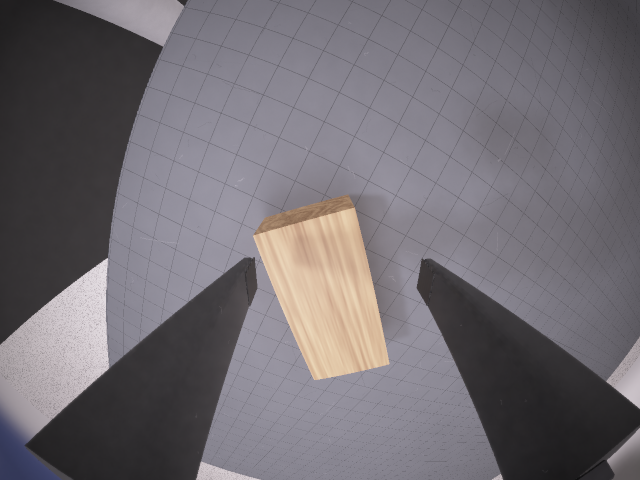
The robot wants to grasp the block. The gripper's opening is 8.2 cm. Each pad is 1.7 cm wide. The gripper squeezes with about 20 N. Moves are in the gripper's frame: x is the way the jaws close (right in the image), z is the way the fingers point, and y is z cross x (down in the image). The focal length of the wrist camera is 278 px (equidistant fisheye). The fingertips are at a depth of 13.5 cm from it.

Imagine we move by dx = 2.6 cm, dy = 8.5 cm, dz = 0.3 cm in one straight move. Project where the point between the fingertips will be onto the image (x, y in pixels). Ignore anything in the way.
[372, 382]

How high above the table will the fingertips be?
6.5 cm

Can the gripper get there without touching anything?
Yes
